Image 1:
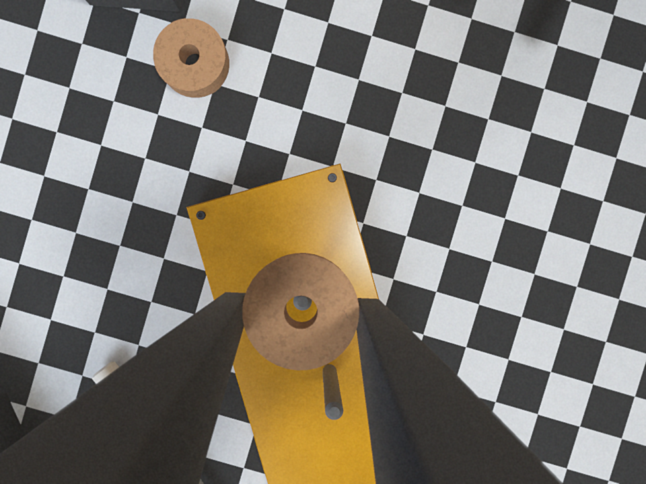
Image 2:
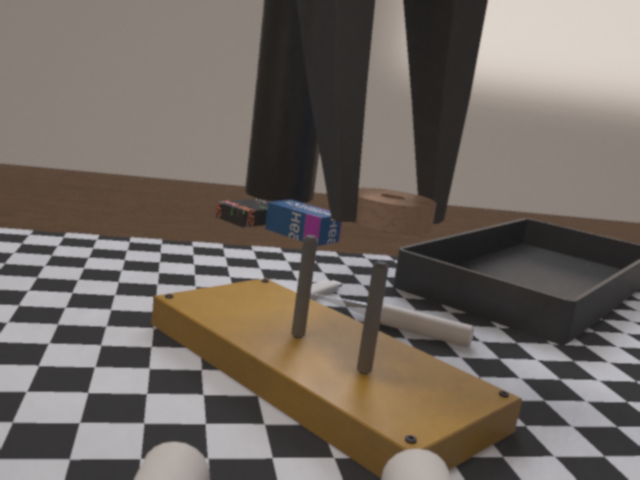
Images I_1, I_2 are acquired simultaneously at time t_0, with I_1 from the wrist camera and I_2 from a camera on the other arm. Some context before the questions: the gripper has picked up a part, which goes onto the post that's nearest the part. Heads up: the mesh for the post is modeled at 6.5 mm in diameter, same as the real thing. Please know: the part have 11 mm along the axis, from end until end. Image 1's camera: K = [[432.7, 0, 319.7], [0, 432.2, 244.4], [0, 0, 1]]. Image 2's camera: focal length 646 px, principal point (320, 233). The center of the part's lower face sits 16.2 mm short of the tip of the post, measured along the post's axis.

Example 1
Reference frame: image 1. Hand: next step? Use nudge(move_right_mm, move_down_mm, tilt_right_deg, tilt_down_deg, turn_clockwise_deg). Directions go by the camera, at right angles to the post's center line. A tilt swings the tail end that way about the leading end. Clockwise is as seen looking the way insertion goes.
nudge(-0.2, 1.0, 0, 0, 0)
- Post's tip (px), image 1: (302, 301)
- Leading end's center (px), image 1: (301, 306)
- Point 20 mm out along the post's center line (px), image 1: (300, 311)
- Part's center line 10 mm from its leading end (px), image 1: (300, 312)
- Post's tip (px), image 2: (381, 262)
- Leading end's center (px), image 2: (388, 223)
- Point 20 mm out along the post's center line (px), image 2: (389, 213)
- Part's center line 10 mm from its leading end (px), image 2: (392, 198)
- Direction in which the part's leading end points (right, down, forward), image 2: [-0.13, 0.96, 0.23]
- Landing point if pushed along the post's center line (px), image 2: (382, 263)
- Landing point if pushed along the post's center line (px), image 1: (303, 298)
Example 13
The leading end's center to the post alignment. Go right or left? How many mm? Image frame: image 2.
Left, 0.4 mm
